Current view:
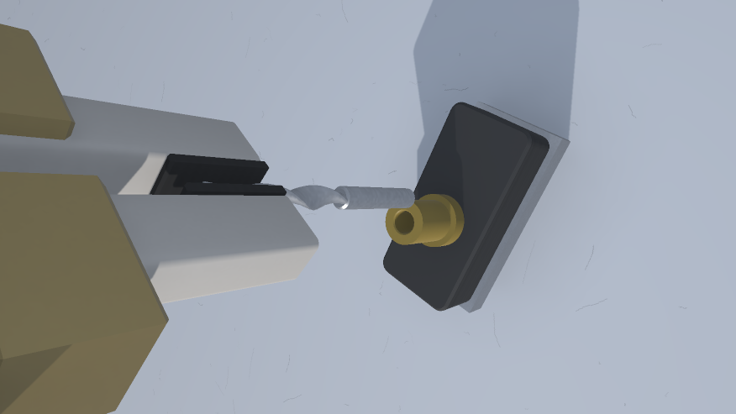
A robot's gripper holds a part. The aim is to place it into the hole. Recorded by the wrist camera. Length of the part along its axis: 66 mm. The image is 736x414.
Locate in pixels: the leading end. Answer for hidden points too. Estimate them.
(407, 198)

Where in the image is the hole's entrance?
(403, 222)

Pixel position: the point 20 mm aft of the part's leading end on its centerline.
(364, 197)

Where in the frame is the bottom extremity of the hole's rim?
(403, 233)

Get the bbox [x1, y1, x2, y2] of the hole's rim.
[394, 210, 413, 233]

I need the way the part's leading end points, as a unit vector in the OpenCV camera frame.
[0.59, 0.00, 0.80]

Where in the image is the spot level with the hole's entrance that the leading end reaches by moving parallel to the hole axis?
(419, 198)

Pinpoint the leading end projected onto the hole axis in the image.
(391, 222)

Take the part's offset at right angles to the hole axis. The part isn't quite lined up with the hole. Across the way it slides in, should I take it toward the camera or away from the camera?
away

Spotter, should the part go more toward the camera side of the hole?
No

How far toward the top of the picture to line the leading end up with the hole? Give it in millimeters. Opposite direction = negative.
-7.2

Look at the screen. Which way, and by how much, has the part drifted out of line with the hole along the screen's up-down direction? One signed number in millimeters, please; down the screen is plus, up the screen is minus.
-7.2 mm
